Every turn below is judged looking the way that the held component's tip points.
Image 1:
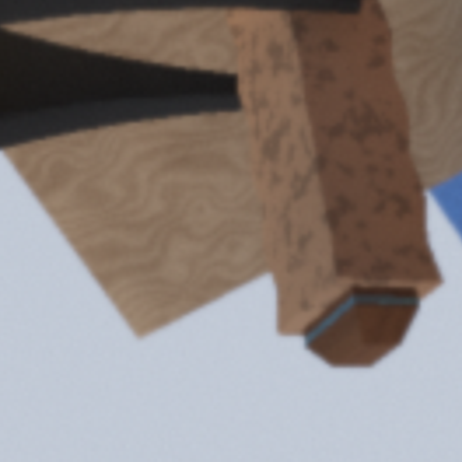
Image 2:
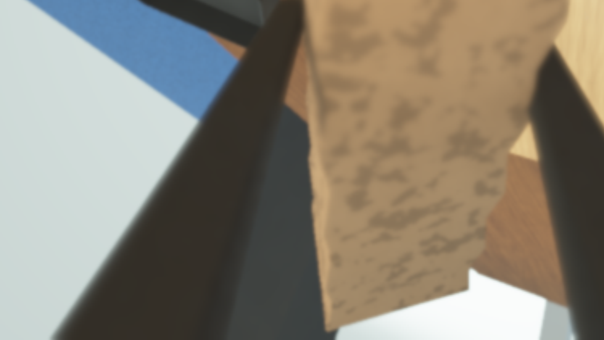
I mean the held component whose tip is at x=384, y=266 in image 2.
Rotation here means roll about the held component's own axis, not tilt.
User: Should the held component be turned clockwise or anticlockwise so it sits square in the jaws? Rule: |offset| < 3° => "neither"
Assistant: Clockwise
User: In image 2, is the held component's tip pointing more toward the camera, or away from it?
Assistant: Away
